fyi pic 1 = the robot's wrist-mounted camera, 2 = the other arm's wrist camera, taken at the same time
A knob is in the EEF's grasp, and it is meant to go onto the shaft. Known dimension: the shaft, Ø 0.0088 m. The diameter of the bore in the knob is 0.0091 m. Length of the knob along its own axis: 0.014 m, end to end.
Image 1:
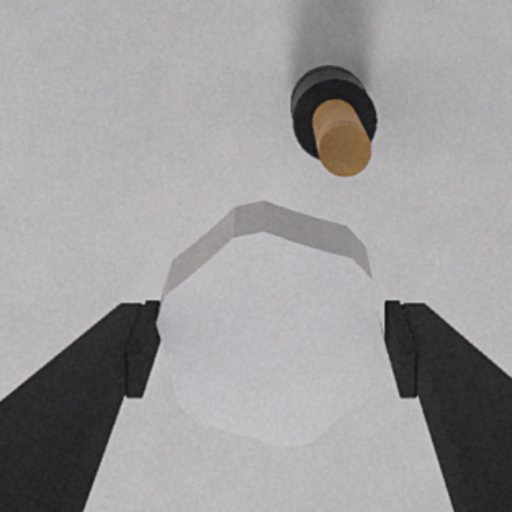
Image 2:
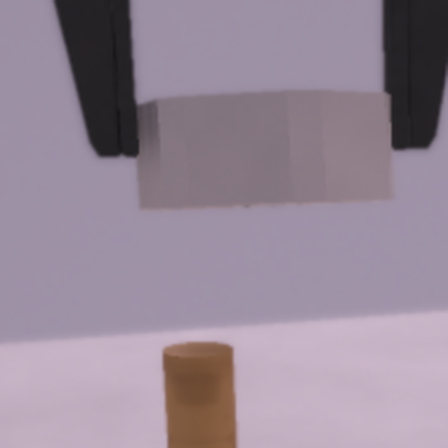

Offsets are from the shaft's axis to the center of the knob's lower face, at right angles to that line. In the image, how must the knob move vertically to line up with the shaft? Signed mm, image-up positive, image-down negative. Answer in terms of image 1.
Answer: +22.0 mm

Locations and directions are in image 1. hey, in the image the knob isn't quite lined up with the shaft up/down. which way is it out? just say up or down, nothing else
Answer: down

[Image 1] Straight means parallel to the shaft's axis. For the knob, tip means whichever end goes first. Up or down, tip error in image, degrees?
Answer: Up 8°

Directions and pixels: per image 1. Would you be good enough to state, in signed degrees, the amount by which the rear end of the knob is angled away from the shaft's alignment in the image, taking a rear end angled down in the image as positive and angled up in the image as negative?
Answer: +8°

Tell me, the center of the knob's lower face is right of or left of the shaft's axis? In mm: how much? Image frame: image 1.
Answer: Left, 11.8 mm

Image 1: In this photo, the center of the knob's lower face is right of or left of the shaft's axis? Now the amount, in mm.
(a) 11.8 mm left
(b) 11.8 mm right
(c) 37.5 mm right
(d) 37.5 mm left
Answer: a

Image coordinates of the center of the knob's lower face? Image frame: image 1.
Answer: (273, 303)

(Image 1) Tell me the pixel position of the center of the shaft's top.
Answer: (345, 150)

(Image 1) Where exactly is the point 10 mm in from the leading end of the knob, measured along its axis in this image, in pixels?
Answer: (273, 331)

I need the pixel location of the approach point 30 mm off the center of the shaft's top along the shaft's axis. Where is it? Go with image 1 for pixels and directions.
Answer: (356, 182)

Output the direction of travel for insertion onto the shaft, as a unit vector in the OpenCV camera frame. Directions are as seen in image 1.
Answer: [0.00, -0.15, 0.99]

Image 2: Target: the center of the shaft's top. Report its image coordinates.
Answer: (197, 349)

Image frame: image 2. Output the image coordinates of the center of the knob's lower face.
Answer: (267, 205)

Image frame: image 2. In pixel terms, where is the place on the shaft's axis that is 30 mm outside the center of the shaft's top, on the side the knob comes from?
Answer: (185, 100)

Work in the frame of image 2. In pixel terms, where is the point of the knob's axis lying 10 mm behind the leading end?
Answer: (262, 129)

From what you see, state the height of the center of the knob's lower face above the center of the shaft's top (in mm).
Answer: 14.3 mm

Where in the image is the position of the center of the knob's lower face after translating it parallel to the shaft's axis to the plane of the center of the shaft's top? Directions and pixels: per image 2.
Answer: (270, 310)

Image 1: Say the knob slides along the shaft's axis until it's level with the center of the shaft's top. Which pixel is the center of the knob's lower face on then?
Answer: (273, 280)

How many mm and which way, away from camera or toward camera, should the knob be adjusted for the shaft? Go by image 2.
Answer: 23.0 mm toward the camera.

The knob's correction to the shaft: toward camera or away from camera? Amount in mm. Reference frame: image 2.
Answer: Toward camera, 23.0 mm.
